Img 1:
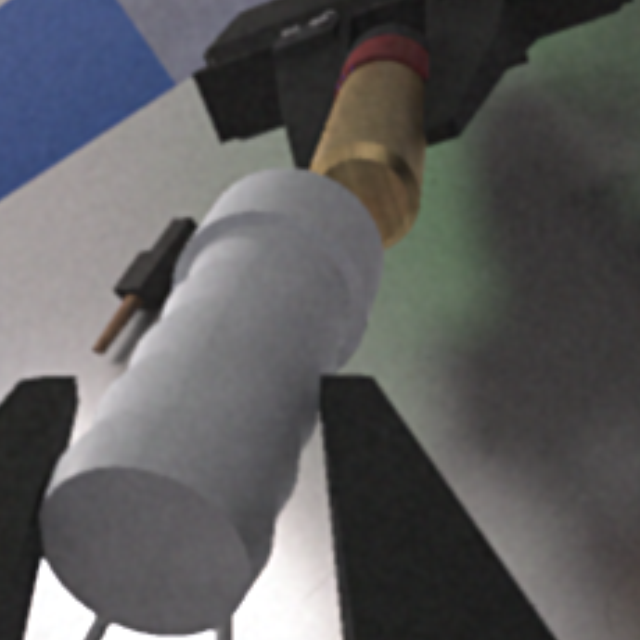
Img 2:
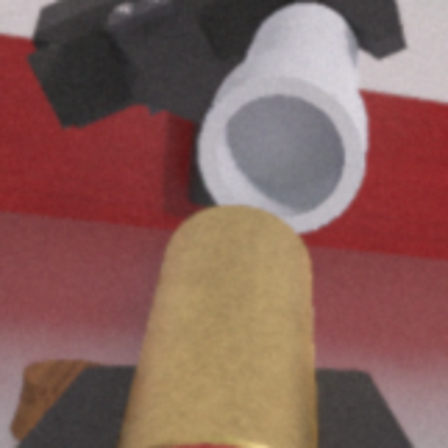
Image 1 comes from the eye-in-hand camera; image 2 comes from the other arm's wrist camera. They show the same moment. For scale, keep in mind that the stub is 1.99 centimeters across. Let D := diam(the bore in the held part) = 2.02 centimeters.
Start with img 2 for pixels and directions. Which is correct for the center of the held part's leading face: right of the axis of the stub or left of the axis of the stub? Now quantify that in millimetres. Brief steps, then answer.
Leading end at x=281, y=157, stub at x=237, y=267
Gap along the axis ≈ 29.2 mm
Pushed straight on, it lands at x=279, y=230
Its miss has a component of 39.0 px right
Scale that way ≈ 7.42 px/mm
Offset = 39.0 / 7.42 = 5.3 mm
Answer: Right, 5.3 mm
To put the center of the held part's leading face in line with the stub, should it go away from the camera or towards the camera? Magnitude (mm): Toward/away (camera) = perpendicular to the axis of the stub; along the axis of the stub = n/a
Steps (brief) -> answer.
Img 2: leading end at x=281, y=157, stub at x=237, y=267
Img 1: leading end at x=293, y=254, stub at x=360, y=203
Let g be the gap along the axis, d the offset away from img 2's camera, and s the offset to the right in img 2
s ≈ 5.3 mm
In img 2 it looks 17.8 mm out along the axis: 0.43 g - 0.9 d + 0.04 s = 17.8
In img 1 it looks 9.2 mm out along the axis: 0.37 g + 0.76 d + 0.54 s = 9.2
Solving: g = 28.9 mm, d = -5.7 mm
Answer: Away, 5.7 mm
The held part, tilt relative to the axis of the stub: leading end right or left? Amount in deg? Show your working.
Leading end at x=281, y=157
50 mm back along its center line: x=301, y=74
If it were straight, that would be at x=283, y=73
The difference has a component of 18.9 px right
At about 5.05 px/mm, that's 18.9 / 5.05 = 3.7 mm
Its back end leans asin(3.7 / 50) = 4° that way, so its leading end points left
Answer: Left, 4°
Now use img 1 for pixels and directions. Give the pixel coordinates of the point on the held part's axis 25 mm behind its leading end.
x=250, y=340
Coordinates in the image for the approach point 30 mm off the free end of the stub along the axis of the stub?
x=341, y=279
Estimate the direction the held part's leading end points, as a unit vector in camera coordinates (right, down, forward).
[0.22, -0.53, 0.82]
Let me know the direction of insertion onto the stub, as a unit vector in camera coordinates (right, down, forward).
[0.15, -0.51, 0.84]
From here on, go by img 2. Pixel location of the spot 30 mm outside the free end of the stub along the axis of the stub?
x=245, y=188
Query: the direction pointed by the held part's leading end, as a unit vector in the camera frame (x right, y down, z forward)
[-0.07, 0.51, -0.85]
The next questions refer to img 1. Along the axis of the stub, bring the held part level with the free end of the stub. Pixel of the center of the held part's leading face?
x=318, y=184
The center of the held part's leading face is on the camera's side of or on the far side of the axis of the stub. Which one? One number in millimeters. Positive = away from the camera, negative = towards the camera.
-1.2
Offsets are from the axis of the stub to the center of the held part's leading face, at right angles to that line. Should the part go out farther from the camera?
Yes
